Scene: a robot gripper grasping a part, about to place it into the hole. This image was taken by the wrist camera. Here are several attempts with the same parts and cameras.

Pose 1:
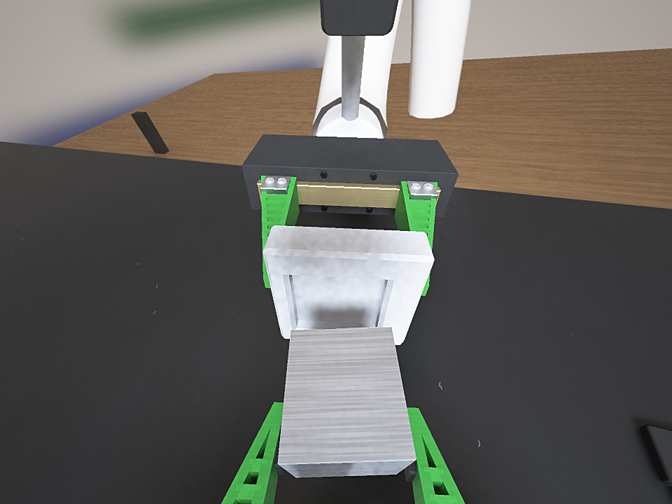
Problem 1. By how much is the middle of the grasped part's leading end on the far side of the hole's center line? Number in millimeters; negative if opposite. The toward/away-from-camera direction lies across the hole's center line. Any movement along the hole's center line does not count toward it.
0
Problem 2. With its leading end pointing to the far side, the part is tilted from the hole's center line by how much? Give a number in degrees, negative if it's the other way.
-3
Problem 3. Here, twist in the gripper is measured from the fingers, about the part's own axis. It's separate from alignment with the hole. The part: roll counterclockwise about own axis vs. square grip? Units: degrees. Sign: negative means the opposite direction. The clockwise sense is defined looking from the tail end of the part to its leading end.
0
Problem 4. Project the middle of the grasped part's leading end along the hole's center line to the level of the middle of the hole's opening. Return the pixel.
(342, 309)
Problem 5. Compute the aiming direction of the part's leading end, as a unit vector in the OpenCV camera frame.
[-0.02, -0.72, 0.70]

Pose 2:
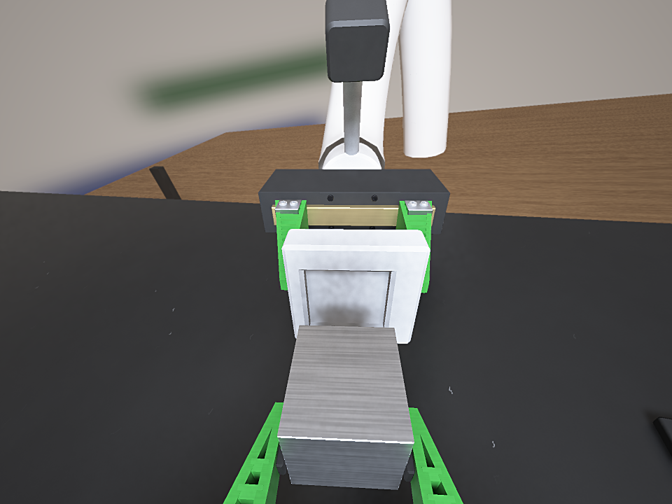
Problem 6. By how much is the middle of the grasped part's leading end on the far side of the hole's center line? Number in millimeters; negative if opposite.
0
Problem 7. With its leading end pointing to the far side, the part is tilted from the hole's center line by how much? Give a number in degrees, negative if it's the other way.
0
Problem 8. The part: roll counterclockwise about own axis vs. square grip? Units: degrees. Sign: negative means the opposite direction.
0
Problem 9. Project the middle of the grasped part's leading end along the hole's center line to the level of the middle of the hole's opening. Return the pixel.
(346, 305)
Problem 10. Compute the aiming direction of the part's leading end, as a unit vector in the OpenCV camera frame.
[0.05, -0.56, 0.83]

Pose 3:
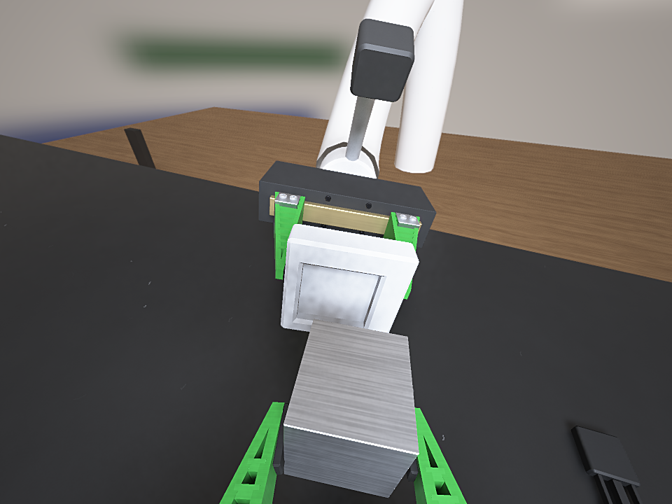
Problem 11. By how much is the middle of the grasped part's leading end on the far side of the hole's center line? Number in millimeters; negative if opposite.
-7
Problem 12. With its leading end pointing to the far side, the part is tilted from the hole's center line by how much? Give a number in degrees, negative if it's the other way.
1
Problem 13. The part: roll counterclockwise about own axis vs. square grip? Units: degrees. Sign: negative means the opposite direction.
-7
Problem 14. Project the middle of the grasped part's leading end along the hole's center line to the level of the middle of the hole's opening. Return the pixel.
(352, 292)
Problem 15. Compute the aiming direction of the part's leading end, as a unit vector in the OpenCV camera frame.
[0.15, -0.54, 0.83]

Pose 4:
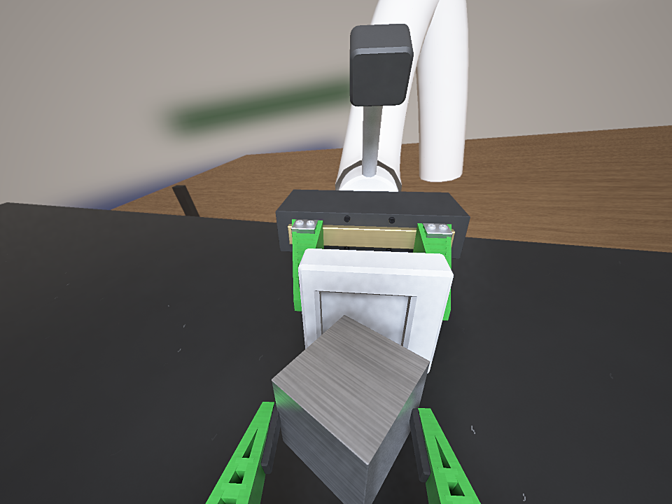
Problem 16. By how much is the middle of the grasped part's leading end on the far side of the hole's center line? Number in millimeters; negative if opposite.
-2
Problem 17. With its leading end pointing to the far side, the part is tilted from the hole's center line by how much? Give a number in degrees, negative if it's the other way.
3
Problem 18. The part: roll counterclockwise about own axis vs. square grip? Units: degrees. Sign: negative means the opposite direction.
0
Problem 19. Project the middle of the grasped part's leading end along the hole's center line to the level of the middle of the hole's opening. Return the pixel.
(377, 328)
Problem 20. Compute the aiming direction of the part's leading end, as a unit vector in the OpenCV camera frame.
[0.63, -0.38, 0.67]

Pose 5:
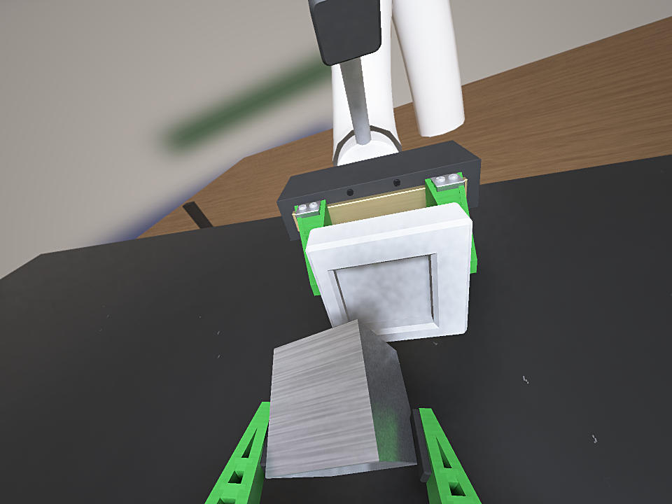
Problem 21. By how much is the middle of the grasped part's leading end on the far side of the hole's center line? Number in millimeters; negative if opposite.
4
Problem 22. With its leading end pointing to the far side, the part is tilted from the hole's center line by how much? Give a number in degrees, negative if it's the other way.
-15
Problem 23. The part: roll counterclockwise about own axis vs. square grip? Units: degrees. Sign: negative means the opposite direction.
30
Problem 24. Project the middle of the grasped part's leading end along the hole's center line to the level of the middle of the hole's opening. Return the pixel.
(340, 309)
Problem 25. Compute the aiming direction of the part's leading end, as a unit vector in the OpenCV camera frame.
[-0.08, -0.74, 0.66]

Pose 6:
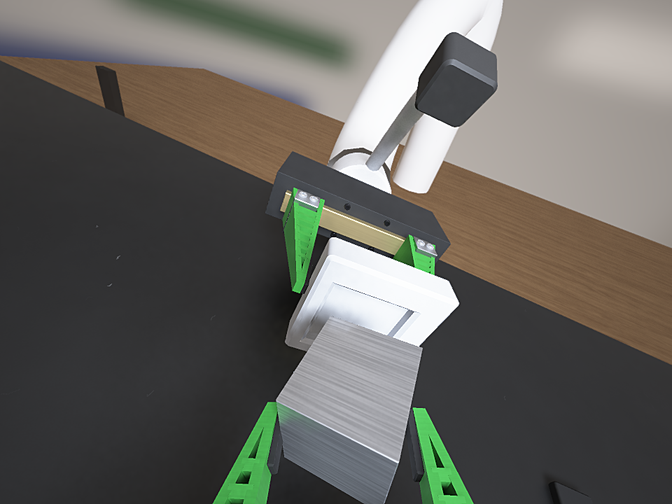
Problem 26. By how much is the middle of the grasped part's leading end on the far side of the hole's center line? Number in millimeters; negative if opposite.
-6
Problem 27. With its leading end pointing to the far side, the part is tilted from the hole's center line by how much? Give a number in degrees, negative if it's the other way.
5
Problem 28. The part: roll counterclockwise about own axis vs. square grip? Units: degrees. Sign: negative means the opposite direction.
-3
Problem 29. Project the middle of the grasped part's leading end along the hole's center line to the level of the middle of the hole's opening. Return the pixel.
(366, 319)
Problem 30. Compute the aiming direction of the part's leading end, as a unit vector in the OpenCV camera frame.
[0.41, -0.46, 0.78]
